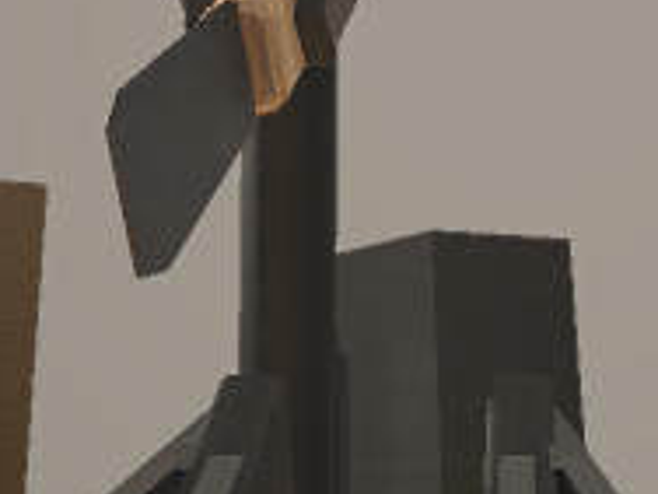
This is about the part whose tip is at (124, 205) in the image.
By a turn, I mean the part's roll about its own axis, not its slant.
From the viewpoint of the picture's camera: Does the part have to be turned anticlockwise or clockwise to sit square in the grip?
clockwise
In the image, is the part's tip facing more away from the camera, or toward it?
toward
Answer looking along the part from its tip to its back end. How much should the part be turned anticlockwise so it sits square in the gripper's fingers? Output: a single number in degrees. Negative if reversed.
-6
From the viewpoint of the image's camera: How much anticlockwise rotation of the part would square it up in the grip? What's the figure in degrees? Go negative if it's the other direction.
-6
